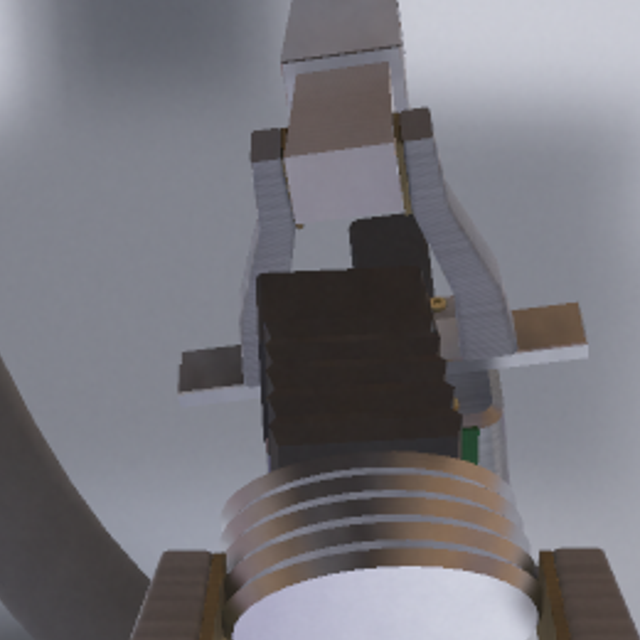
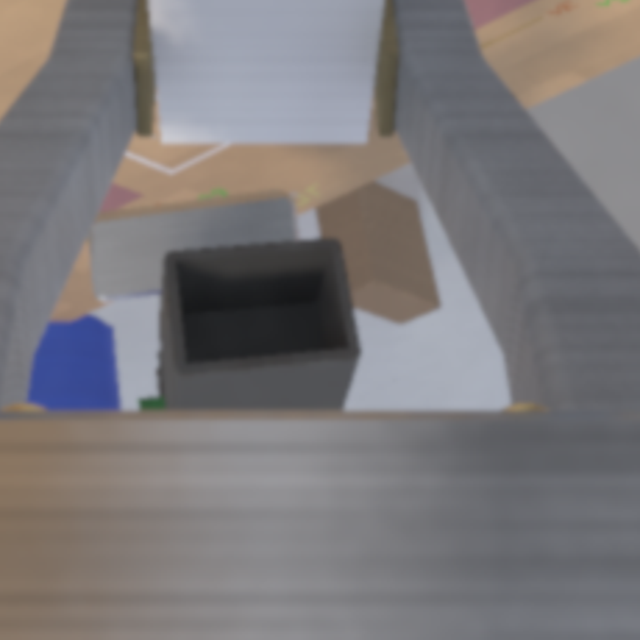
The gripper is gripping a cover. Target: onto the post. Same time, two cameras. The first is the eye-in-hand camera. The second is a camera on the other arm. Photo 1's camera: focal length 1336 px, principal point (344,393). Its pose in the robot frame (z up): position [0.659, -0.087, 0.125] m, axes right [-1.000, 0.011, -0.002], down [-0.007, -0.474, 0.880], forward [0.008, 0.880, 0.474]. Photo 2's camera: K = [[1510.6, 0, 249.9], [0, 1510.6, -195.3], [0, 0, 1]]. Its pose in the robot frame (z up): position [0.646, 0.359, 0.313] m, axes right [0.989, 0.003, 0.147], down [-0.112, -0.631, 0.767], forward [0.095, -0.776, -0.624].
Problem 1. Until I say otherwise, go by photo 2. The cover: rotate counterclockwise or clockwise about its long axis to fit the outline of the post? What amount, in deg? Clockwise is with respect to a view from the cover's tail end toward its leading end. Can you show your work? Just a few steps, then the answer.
Across its leading end, its midline runs from (168,312) to (351,295)
Matched to the post, that would run from (168,300) to (352,306)
So it's rolled about 7° clockwise
So: 7 degrees counterclockwise
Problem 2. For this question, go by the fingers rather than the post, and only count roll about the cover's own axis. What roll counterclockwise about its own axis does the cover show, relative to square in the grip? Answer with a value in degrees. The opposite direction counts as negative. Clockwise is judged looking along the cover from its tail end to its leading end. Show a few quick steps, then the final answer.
Across its leading end, its midline runs from (168,312) to (351,295)
Square in the fingers, that would run from (168,311) to (351,295)
So it's rolled about 0°
So: 0
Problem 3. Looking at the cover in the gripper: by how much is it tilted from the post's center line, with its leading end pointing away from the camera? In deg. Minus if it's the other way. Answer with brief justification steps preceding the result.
Leading end at (260,303)
30 mm back along its center line: (246,382)
If it were straight, that would be at (260,373)
The difference has a component of 9.3 px closer to the camera
At about 5.9 px/mm, that's 9.3 / 5.9 = 1.6 mm
Its tail end leans asin(1.6 / 30) = 3° that way, so its leading end points farther from the camera
So: 3
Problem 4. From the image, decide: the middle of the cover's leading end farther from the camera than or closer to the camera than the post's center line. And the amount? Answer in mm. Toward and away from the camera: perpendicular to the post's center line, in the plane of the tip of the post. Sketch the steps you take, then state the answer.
Leading end at (260,303), post at (263,84)
Gap along the axis ≈ 67.4 mm
Pushed straight on, it lands at (263,84)
Its miss has a component of 0.1 px closer to the camera
Scale that way ≈ 7.24 px/mm
Offset = 0.1 / 7.24 = 0.0 mm
So: 0.0 mm
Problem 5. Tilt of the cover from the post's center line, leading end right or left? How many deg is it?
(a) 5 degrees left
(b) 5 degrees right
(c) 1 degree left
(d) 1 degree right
b
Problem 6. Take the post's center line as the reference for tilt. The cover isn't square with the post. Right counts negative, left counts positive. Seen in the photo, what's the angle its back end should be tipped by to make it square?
-5°
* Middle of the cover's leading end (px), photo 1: (339,320)
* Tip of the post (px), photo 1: (344,184)
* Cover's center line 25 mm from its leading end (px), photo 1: (351,395)
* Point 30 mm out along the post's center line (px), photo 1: (342,237)
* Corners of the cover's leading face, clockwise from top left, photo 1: (255,272), (421,264), (420,366), (260,374)
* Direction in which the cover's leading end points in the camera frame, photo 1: [-0.08, -0.53, 0.85]
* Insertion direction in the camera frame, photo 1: [0.01, -0.49, 0.87]
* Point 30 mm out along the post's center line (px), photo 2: (262,195)
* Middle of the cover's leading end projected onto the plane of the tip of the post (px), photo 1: (343,184)
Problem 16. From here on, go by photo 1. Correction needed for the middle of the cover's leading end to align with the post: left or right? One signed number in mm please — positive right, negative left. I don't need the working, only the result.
0.0
